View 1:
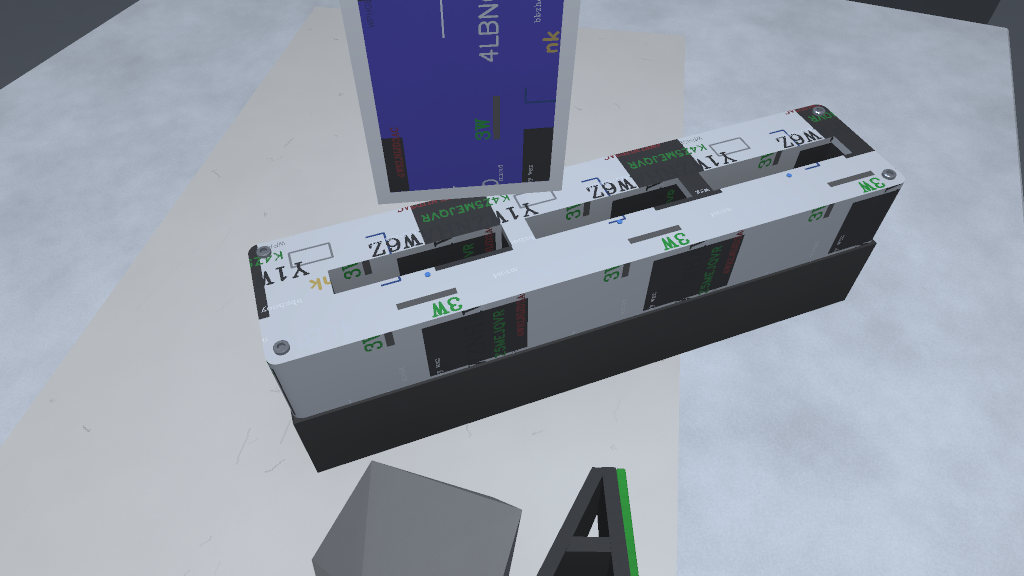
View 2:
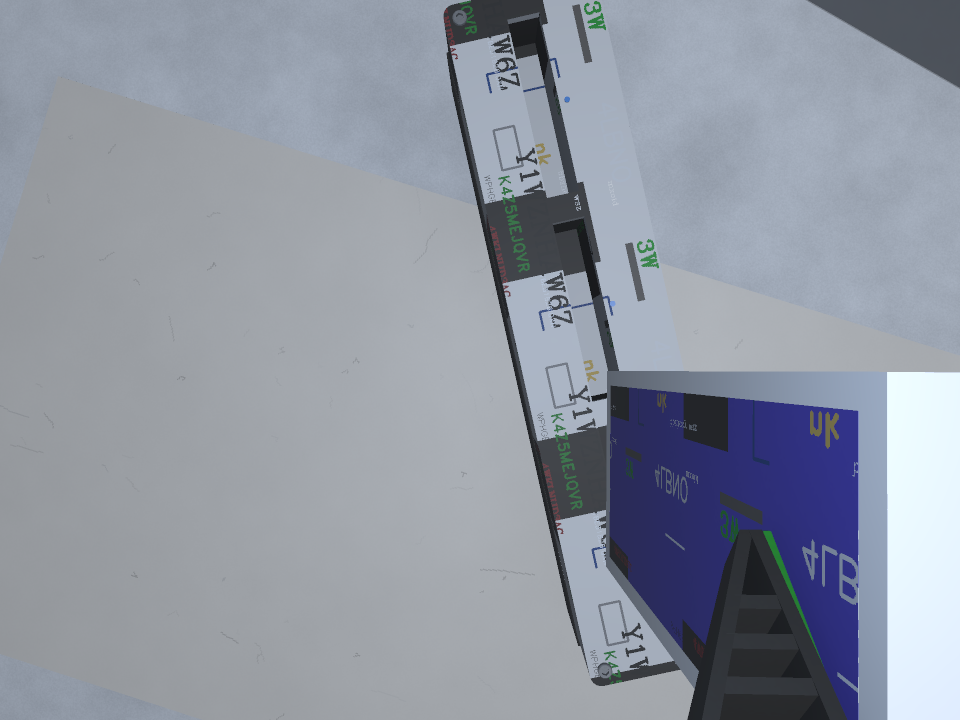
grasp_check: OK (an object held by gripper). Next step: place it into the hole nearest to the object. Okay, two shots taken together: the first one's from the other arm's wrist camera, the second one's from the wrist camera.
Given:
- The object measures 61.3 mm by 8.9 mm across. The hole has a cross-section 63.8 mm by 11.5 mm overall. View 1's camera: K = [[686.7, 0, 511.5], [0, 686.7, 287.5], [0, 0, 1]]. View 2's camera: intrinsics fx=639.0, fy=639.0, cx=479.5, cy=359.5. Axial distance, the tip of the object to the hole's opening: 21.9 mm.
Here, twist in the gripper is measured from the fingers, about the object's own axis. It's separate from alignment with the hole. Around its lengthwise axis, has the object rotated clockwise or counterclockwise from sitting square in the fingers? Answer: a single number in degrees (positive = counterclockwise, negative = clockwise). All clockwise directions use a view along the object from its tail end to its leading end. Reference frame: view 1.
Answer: 0

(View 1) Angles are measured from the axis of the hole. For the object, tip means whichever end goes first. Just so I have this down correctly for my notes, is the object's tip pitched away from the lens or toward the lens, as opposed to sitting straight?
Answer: Away

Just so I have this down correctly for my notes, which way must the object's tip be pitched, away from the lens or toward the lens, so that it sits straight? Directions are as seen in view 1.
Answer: Toward

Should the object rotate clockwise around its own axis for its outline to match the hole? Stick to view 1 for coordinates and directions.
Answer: No

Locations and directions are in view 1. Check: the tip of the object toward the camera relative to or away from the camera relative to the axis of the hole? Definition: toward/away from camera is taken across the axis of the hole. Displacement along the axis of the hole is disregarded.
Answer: Away

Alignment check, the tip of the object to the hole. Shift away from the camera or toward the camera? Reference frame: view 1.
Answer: Toward

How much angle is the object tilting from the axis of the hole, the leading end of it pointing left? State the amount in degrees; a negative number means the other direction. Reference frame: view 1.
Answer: 1

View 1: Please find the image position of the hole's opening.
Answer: (421, 257)

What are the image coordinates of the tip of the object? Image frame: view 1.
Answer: (469, 188)

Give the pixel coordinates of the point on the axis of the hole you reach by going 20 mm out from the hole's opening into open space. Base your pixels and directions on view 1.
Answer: (414, 216)

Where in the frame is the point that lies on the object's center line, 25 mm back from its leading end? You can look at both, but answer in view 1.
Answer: (467, 129)

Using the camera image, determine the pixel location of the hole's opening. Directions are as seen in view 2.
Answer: (633, 512)

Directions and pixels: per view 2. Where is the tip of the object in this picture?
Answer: (620, 468)

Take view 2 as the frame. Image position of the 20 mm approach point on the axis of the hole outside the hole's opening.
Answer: (647, 528)

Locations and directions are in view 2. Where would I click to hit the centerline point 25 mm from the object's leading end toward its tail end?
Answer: (642, 482)

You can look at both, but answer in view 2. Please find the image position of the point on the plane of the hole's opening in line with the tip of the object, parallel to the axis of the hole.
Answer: (607, 457)

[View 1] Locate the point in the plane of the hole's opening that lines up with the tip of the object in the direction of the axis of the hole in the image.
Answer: (473, 234)
